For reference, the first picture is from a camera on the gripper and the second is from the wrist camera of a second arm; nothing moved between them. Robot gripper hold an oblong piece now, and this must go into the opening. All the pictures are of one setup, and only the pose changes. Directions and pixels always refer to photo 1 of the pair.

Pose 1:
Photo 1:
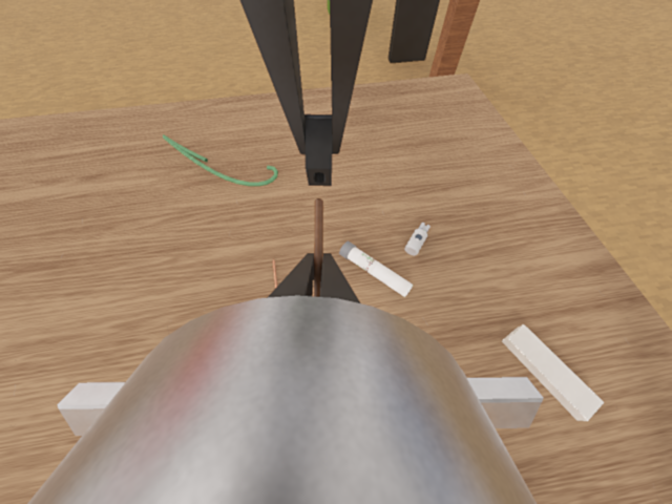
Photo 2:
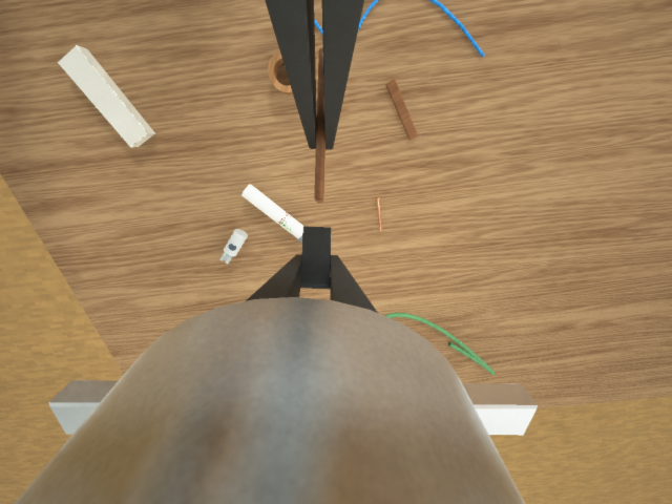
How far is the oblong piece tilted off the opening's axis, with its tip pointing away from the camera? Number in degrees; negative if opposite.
0.0

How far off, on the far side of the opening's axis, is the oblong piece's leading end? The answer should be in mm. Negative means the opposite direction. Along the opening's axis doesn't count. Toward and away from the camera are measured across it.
0

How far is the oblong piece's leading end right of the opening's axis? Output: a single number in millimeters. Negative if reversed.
0

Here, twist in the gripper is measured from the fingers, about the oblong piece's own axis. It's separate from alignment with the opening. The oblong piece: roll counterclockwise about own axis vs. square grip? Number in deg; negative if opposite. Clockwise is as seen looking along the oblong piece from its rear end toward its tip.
0.0
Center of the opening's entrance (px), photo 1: [319, 178]
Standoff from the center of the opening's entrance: 12 mm

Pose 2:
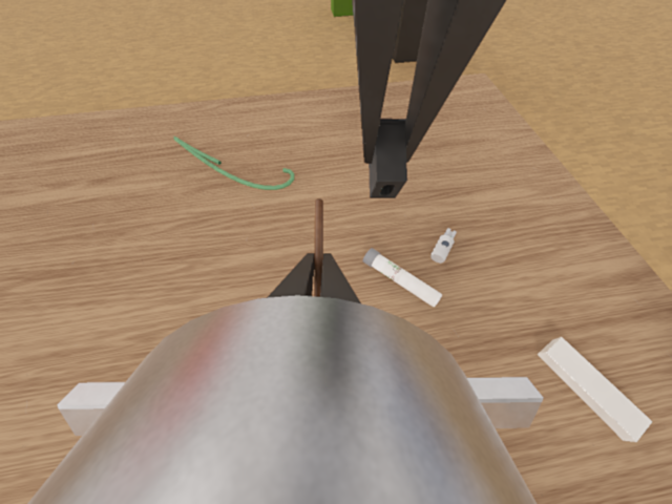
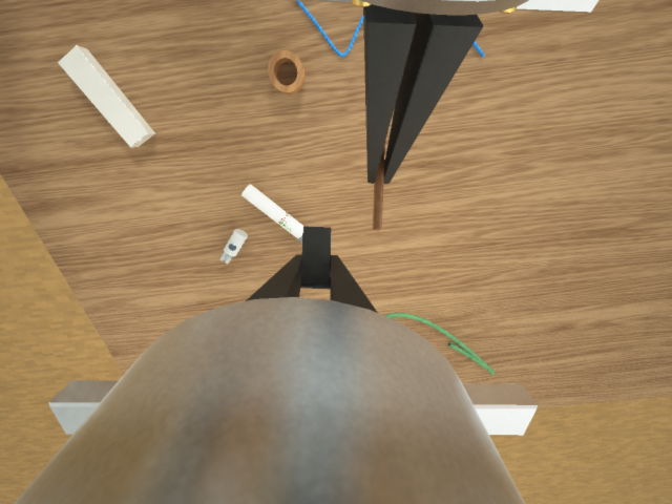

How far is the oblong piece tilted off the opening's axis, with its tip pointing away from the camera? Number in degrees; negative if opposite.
0.0

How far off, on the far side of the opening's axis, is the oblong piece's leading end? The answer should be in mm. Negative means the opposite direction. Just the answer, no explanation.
+11

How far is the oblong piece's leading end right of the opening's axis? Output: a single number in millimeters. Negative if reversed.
-30

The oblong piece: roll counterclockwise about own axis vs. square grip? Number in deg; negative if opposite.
-2.1
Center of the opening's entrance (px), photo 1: [387, 190]
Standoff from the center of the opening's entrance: 0 mm

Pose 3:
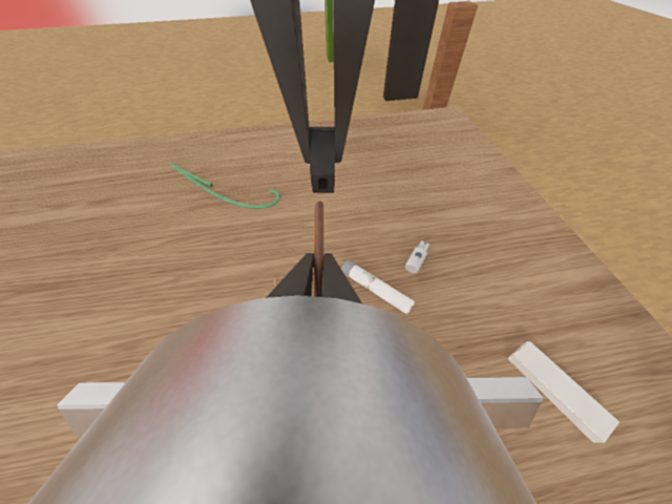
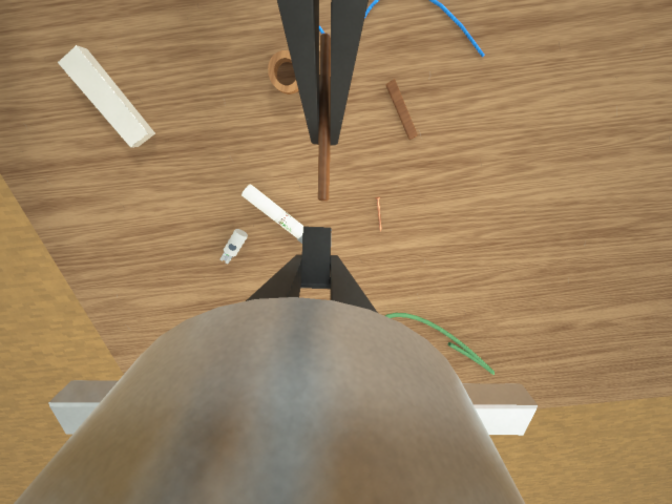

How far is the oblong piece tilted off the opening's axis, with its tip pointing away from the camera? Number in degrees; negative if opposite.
+8.2

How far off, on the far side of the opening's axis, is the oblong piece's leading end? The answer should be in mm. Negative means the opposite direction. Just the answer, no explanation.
0

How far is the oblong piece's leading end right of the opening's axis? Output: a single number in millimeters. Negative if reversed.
-2

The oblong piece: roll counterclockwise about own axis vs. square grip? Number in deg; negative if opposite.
-7.0
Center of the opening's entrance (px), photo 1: [322, 184]
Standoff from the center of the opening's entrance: 12 mm

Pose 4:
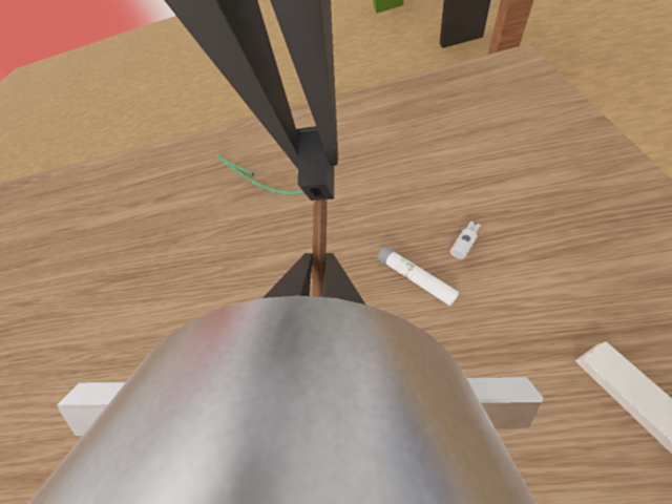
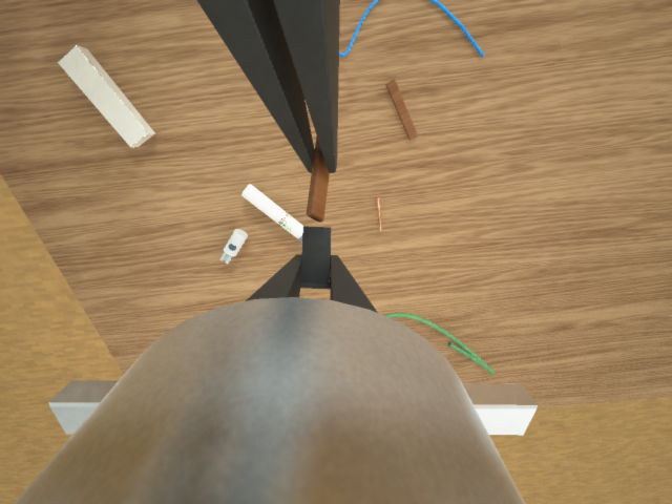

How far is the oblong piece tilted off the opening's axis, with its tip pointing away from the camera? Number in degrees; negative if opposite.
-14.1

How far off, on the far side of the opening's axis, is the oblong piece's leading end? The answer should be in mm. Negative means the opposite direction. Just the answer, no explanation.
-1

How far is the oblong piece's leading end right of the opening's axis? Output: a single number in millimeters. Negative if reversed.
+1

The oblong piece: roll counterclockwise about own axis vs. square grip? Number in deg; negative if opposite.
-20.8
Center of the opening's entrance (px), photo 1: [317, 193]
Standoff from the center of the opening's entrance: 4 mm
